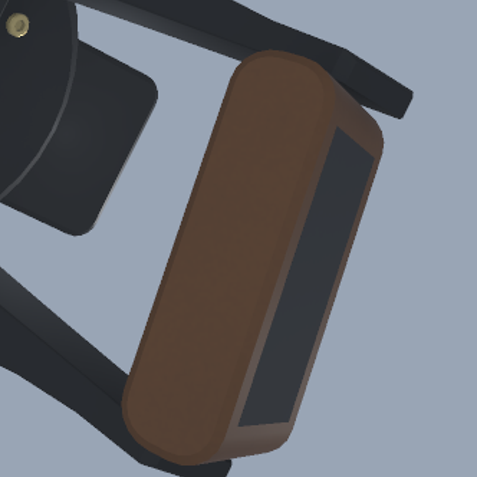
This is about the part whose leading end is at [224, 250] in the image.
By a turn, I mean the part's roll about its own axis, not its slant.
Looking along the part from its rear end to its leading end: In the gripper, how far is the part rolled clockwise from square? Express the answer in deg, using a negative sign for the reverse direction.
+8

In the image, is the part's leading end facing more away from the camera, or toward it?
Toward

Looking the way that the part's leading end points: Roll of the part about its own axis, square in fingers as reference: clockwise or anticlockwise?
Clockwise

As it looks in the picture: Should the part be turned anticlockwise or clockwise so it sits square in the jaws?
Clockwise

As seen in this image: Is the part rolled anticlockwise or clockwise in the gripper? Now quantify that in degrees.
Anticlockwise, 8°
